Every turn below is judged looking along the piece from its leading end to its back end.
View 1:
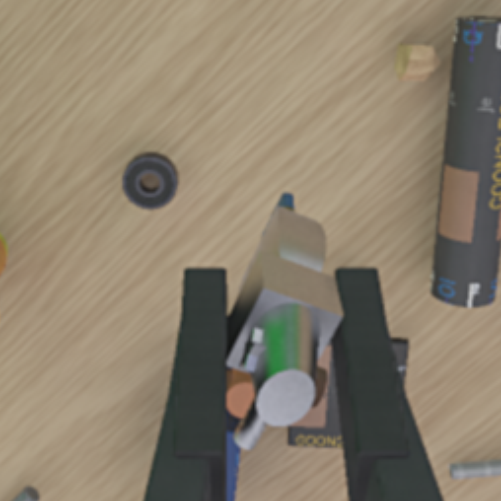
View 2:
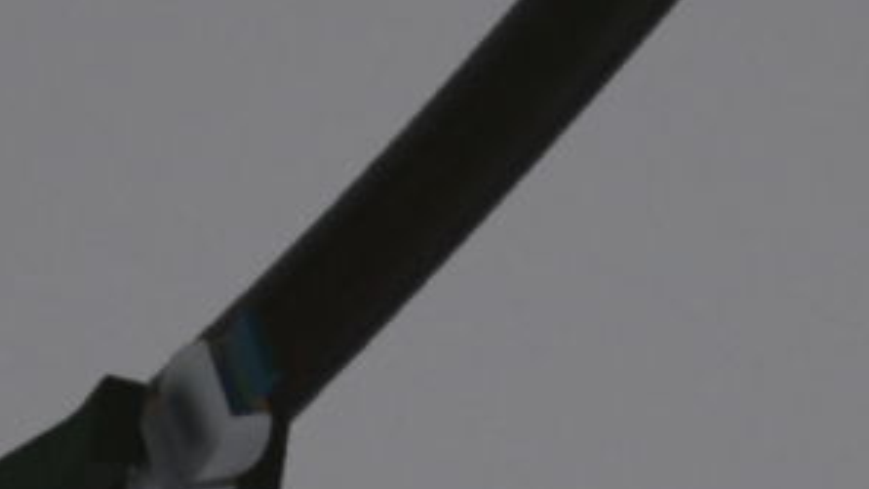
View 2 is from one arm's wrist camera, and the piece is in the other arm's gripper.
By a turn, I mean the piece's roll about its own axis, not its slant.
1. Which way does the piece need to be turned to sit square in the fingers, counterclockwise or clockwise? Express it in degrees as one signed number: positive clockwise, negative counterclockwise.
+22
